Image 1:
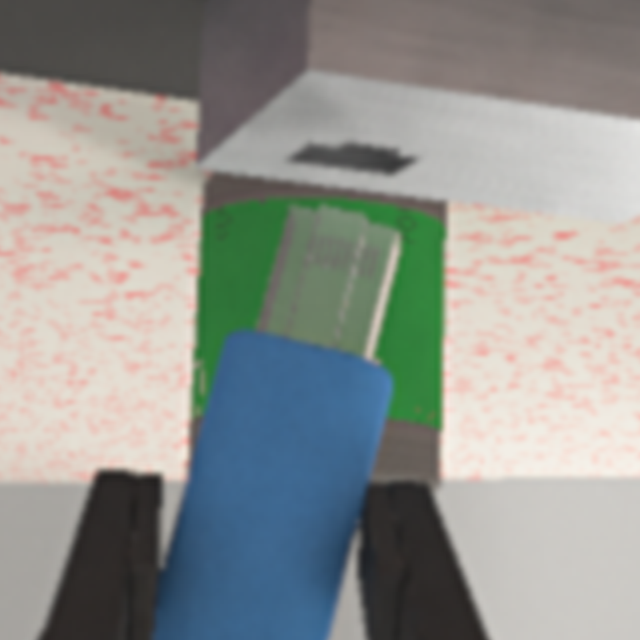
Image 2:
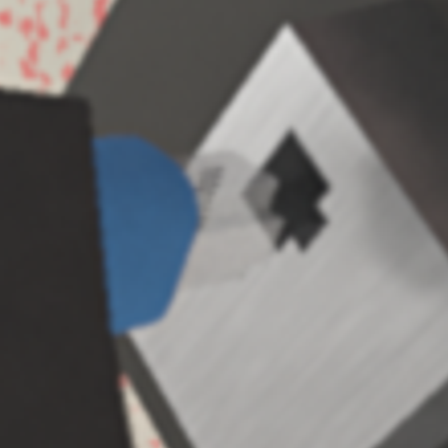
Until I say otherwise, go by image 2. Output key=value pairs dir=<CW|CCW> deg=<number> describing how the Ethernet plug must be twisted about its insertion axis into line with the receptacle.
dir=CW deg=24
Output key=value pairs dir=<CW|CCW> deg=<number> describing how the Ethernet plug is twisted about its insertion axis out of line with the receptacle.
dir=CCW deg=24
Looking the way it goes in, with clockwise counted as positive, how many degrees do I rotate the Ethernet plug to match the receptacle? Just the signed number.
+24
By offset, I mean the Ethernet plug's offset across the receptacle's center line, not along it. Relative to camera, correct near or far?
Far
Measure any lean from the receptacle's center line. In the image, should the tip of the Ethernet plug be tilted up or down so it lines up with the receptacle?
up
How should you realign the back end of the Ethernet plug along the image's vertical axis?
Tilt it down
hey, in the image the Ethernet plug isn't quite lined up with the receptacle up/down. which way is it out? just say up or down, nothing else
down
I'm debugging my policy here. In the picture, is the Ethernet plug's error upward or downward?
Downward
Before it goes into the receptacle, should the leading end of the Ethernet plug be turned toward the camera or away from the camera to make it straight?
toward
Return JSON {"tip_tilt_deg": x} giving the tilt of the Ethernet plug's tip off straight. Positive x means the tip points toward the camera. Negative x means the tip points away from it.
{"tip_tilt_deg": -12}
